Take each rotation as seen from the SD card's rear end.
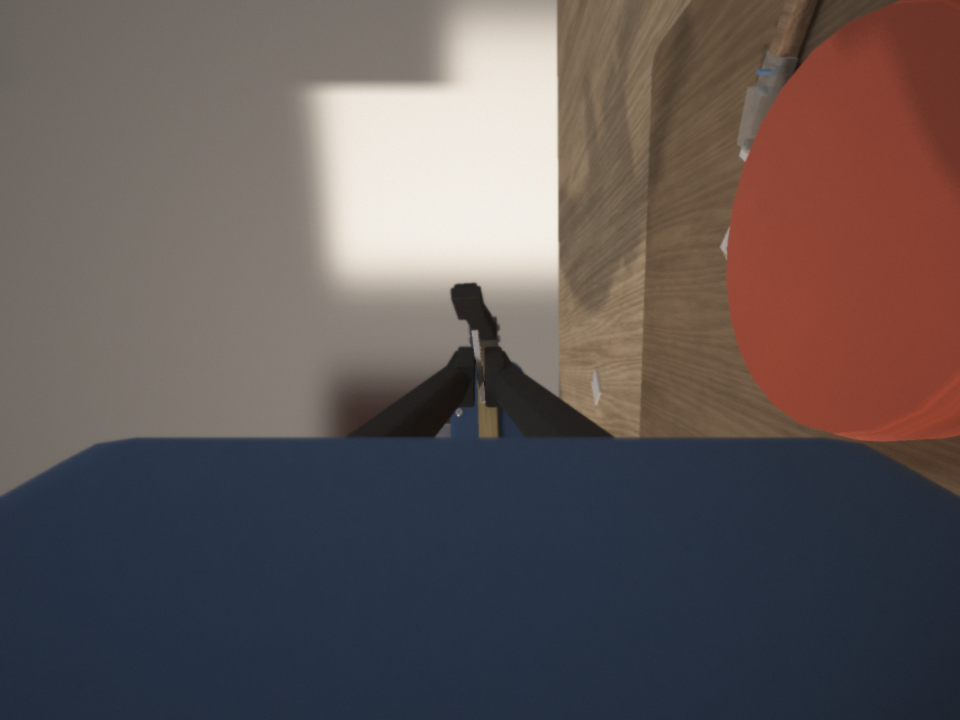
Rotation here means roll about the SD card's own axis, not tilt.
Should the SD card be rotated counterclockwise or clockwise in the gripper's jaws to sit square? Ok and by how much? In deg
clockwise, 7°
